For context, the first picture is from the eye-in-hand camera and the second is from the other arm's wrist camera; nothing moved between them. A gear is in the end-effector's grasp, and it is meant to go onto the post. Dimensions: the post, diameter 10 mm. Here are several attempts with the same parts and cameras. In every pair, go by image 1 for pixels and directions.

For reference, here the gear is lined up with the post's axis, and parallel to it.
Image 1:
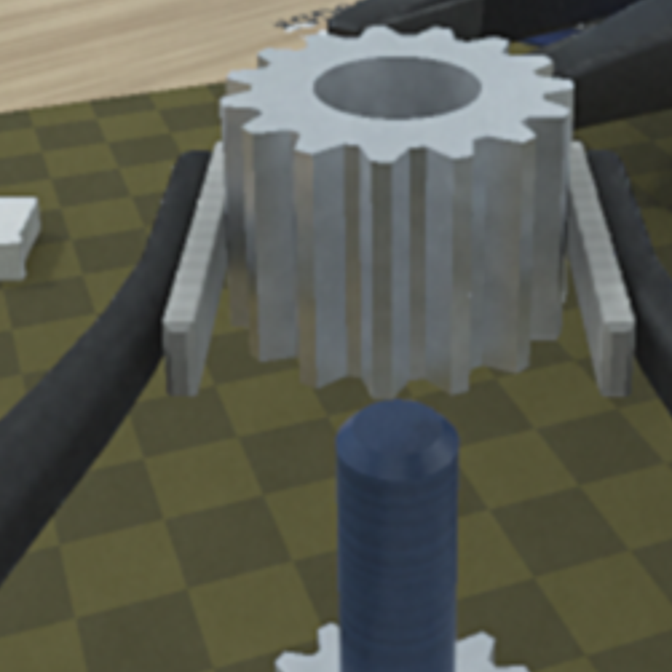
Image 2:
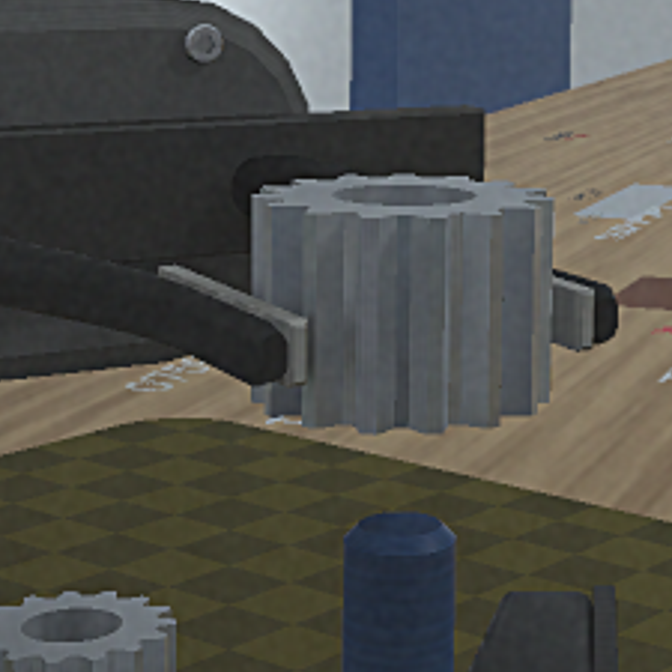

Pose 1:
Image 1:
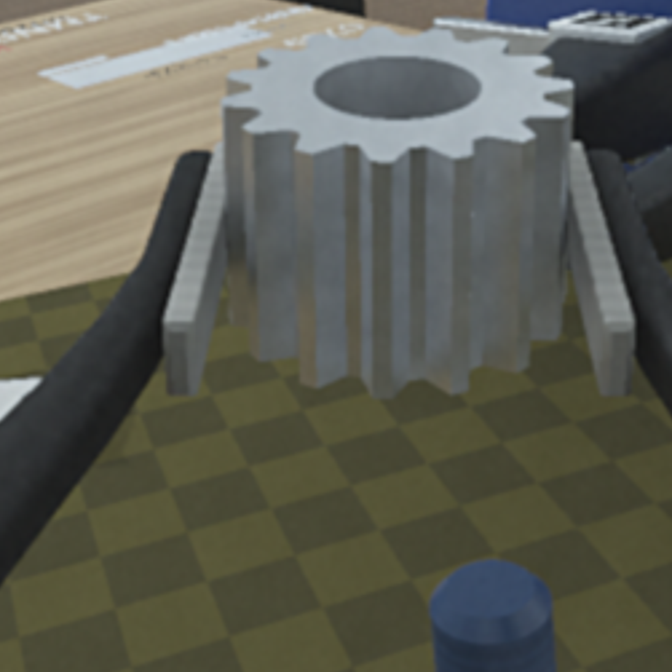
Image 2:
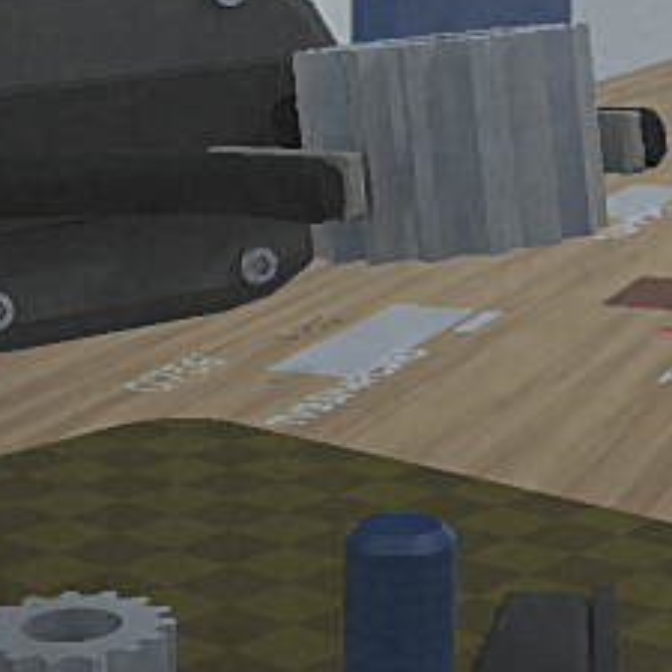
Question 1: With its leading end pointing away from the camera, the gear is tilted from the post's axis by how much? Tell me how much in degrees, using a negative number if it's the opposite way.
6

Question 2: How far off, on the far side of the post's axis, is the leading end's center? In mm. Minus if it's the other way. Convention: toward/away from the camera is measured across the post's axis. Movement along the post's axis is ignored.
0.8

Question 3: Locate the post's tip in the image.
[489, 588]

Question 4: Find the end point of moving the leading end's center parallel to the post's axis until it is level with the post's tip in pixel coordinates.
[421, 587]
